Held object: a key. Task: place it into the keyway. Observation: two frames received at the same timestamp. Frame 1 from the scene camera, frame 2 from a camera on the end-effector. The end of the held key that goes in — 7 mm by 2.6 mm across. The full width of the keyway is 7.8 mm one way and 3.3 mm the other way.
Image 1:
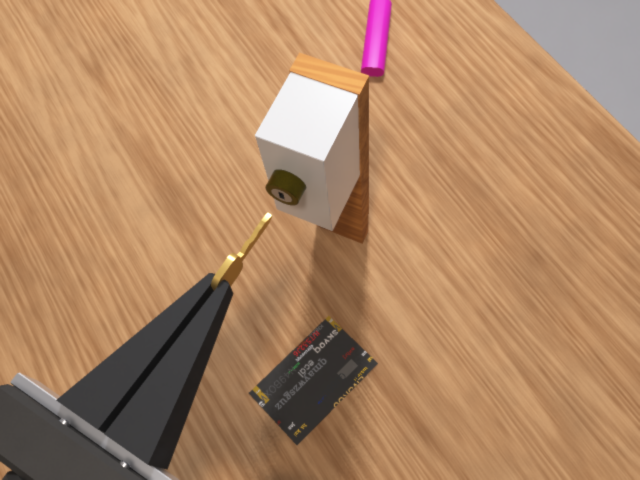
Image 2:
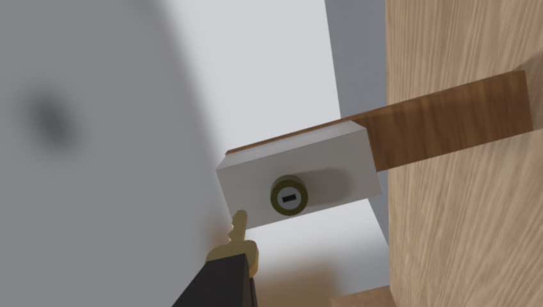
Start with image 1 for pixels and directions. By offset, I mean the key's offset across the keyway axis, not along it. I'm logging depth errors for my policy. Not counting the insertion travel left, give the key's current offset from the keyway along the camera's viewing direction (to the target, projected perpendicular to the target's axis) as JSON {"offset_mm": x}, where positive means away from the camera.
{"offset_mm": -24.4}
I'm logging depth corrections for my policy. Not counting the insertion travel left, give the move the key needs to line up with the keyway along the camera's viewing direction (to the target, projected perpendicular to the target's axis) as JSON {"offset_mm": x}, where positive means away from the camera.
{"offset_mm": 24.4}
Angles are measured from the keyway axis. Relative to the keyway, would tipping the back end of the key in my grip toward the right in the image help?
Yes
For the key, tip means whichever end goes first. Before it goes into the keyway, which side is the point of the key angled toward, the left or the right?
It's angled toward the right.
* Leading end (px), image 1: (269, 214)
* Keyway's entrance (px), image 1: (281, 195)
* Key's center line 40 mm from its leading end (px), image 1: (226, 276)
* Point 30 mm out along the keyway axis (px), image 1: (257, 240)
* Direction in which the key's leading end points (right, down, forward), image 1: [0.53, -0.79, 0.31]
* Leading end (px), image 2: (240, 212)
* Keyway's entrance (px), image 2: (289, 198)
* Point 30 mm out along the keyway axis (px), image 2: (291, 219)
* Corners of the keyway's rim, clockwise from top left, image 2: (281, 197), (295, 193), (296, 199), (283, 202)
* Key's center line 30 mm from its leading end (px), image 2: (233, 248)
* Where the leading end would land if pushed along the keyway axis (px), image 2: (244, 197)
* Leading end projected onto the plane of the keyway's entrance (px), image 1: (288, 180)
